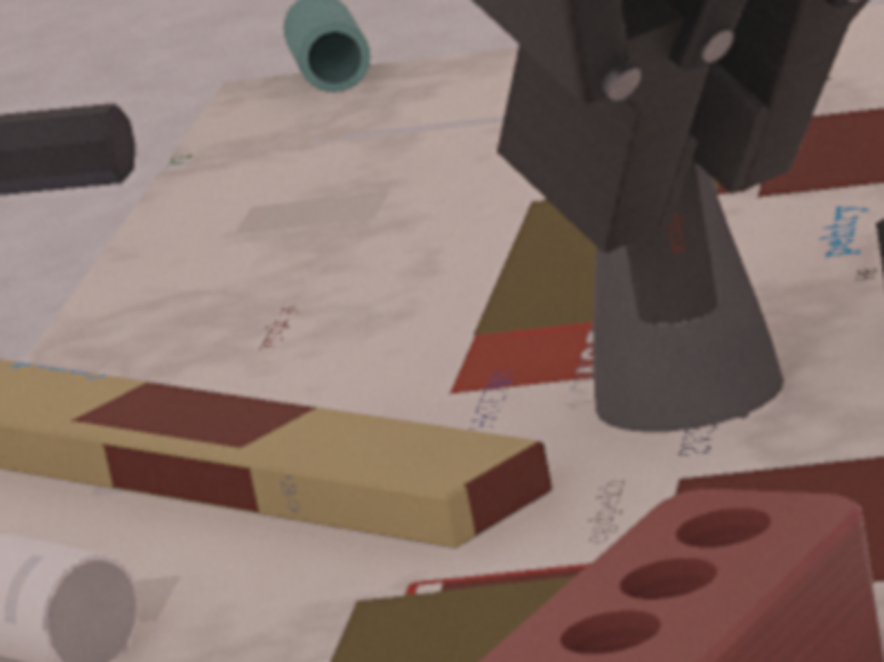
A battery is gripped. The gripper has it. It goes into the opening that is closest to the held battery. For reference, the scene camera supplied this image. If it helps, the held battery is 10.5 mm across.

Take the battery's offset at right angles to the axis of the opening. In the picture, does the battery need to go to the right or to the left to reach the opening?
It needs to go to the right.
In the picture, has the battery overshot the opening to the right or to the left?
It has overshot to the left.
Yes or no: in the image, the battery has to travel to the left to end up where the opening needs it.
No
